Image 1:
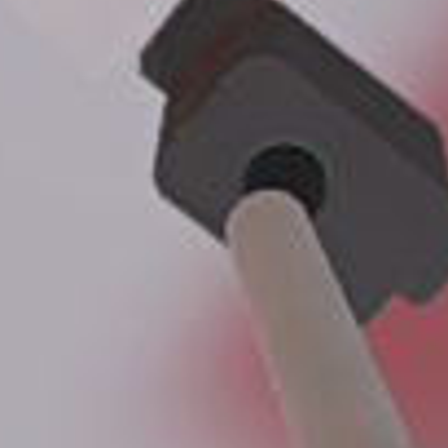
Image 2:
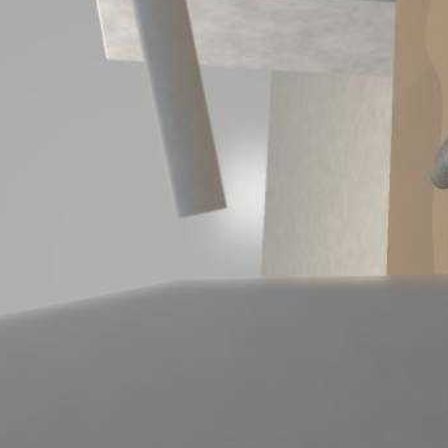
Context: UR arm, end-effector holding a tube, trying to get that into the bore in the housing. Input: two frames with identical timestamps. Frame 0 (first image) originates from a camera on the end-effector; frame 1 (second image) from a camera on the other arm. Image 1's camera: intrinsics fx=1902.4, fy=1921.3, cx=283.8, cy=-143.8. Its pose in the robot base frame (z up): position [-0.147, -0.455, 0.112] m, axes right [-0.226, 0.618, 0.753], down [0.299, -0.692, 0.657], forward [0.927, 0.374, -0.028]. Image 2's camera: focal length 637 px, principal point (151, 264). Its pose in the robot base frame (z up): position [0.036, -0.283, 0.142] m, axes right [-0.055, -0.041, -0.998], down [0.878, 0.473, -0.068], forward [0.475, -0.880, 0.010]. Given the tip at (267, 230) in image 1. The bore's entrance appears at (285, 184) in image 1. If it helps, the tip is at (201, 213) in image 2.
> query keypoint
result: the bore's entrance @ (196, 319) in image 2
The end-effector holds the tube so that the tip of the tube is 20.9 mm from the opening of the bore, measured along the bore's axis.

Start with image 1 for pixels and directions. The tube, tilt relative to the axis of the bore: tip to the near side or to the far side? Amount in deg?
3° to the far side

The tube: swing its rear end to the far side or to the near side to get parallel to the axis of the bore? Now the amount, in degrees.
3° to the far side

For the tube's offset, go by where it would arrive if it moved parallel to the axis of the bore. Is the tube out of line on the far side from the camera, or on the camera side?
On the camera side, 3 mm.

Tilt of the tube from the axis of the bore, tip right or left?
left
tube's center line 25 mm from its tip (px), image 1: (300, 315)
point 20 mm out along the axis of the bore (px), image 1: (285, 249)
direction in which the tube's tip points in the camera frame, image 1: [-0.16, -0.19, 0.97]
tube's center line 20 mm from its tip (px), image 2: (181, 113)
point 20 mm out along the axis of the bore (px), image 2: (184, 220)
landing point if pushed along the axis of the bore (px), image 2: (214, 317)
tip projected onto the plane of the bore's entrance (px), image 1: (268, 164)
